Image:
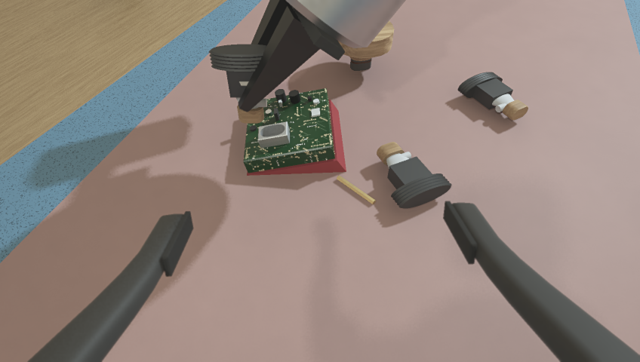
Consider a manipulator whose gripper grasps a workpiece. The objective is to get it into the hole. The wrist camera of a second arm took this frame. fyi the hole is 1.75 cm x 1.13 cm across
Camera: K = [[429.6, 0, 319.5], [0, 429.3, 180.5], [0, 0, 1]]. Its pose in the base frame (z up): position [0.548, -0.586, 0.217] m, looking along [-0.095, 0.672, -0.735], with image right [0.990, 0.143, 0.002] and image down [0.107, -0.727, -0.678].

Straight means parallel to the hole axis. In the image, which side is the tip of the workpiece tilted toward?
Left
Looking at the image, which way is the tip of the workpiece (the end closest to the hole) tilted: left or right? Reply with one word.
left
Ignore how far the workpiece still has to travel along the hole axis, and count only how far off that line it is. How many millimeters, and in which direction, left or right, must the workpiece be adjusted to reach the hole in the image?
10.4 mm, right
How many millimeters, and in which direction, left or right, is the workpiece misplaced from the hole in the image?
10.4 mm, left
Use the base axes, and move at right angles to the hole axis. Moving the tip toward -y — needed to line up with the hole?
no
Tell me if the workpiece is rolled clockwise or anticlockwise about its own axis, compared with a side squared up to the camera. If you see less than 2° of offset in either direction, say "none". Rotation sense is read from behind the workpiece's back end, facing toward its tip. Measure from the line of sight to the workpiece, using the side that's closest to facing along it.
clockwise
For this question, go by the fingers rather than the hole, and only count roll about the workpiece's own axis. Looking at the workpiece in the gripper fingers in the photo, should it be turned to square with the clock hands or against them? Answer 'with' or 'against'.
against
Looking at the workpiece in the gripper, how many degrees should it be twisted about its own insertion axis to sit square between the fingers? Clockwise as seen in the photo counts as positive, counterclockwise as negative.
-15°
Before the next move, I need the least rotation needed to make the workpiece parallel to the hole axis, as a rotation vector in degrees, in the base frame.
[6, -10, 1]
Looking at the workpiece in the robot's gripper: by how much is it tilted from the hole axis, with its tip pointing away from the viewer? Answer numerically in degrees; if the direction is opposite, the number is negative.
-1
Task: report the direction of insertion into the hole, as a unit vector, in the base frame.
[0.18, 0.04, -0.98]
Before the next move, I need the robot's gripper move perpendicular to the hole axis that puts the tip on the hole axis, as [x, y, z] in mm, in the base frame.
[10.5, 1.9, 2.0]
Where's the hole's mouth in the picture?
(272, 130)
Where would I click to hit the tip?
(251, 118)
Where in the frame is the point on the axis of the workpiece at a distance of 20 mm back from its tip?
(248, 92)
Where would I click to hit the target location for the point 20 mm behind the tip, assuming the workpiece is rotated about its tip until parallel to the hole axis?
(242, 94)
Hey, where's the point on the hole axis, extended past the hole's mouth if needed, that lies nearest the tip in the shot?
(267, 116)
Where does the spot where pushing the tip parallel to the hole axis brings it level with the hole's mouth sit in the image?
(257, 133)
